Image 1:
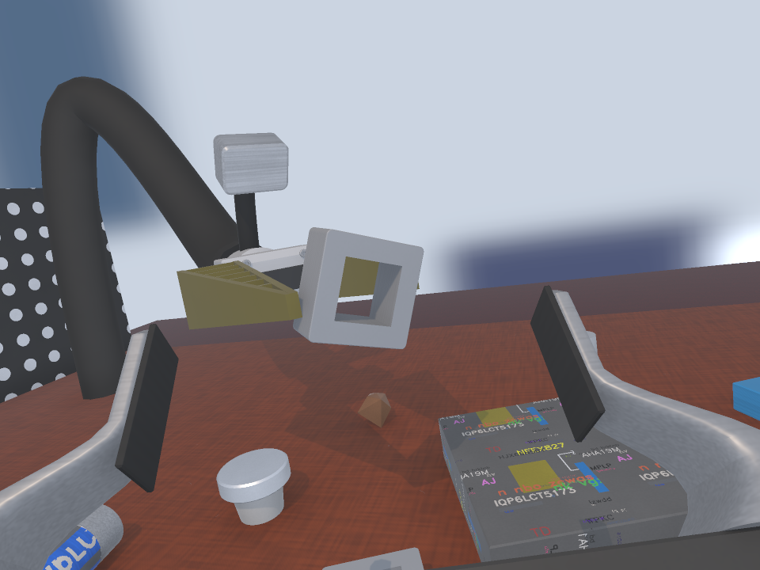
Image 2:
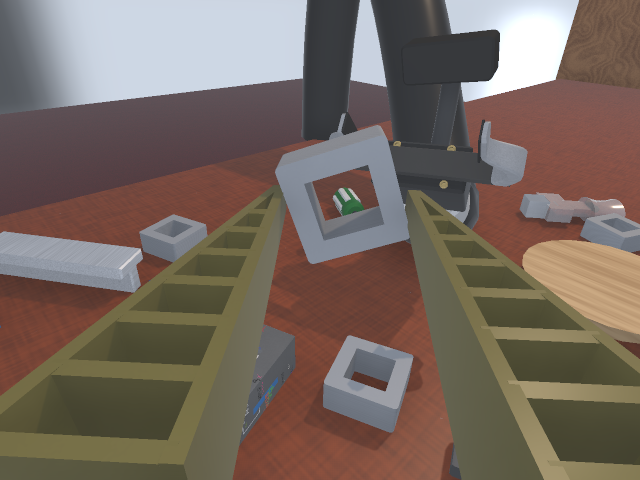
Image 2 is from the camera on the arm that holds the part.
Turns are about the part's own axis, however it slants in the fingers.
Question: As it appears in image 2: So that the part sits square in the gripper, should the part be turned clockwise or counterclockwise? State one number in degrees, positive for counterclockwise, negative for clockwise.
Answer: -19
